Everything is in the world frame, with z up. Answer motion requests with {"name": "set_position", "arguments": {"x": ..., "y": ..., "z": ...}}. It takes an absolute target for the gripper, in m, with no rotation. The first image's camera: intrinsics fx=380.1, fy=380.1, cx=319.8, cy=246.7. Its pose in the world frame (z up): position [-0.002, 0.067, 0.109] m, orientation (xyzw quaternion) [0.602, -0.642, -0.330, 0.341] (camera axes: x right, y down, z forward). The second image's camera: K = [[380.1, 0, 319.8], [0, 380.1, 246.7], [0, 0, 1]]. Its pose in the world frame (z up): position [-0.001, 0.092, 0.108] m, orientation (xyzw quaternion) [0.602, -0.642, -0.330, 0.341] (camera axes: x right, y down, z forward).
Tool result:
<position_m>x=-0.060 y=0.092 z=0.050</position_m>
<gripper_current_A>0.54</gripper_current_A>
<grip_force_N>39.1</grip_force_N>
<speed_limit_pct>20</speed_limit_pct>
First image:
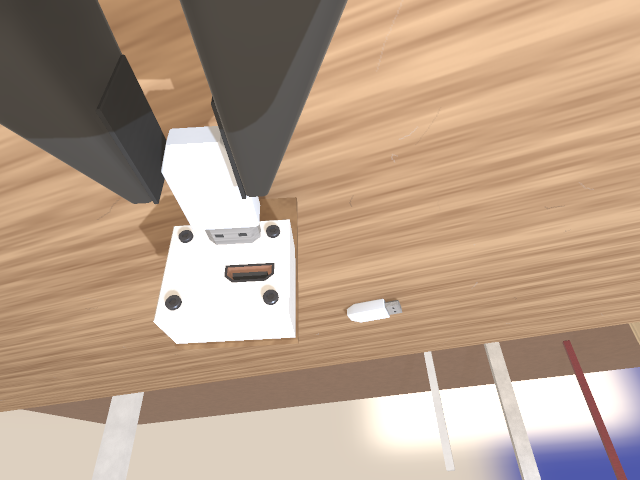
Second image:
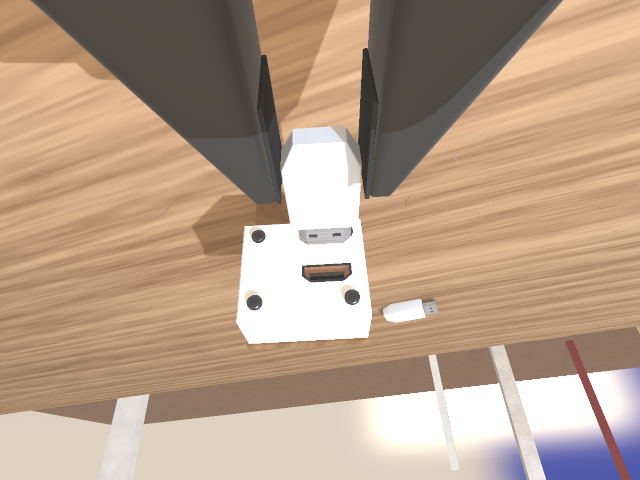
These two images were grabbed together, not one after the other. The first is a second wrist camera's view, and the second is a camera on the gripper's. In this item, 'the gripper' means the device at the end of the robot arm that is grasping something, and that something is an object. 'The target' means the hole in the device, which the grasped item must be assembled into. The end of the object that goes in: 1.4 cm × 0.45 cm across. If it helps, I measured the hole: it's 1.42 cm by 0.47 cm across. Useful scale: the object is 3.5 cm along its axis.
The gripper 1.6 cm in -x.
{"name": "set_position", "arguments": {"x": -0.076, "y": 0.092, "z": 0.050}}
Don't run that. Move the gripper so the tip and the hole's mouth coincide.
{"name": "set_position", "arguments": {"x": -0.080, "y": 0.092, "z": 0.050}}
